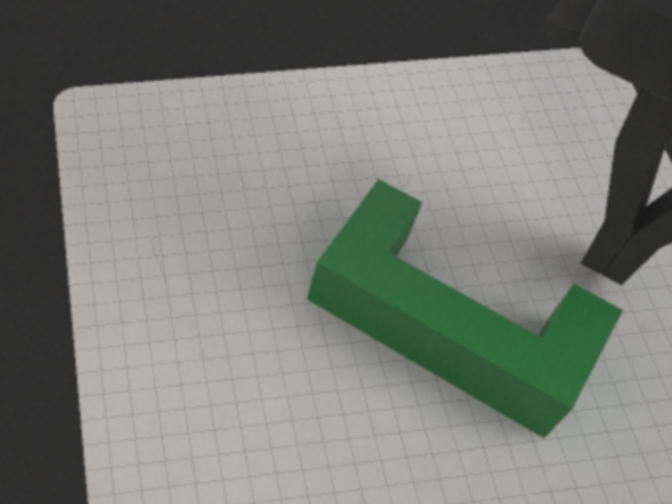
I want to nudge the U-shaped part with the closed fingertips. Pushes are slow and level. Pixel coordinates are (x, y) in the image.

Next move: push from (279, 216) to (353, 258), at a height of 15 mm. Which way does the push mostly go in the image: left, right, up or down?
right

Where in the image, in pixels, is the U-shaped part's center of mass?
(452, 314)

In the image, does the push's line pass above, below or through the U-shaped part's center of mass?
Through it

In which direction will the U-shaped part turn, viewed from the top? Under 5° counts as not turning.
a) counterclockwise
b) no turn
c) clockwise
b
